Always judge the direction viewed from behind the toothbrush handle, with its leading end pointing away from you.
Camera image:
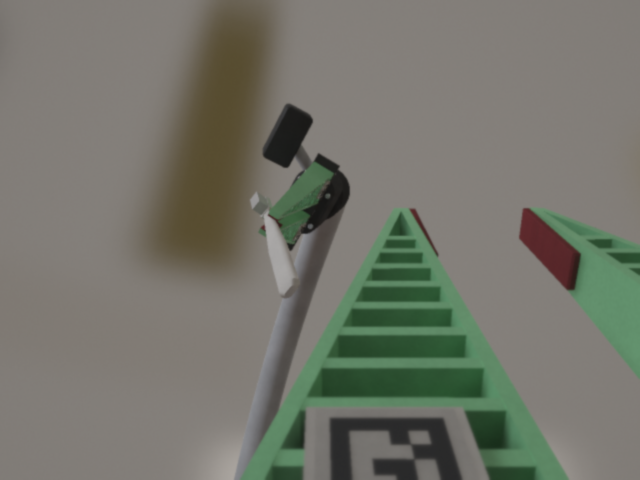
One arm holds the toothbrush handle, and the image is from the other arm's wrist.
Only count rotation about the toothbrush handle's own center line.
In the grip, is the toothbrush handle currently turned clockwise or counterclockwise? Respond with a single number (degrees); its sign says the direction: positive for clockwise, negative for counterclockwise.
-10.4
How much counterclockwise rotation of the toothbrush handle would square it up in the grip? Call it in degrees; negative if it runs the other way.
-10.4
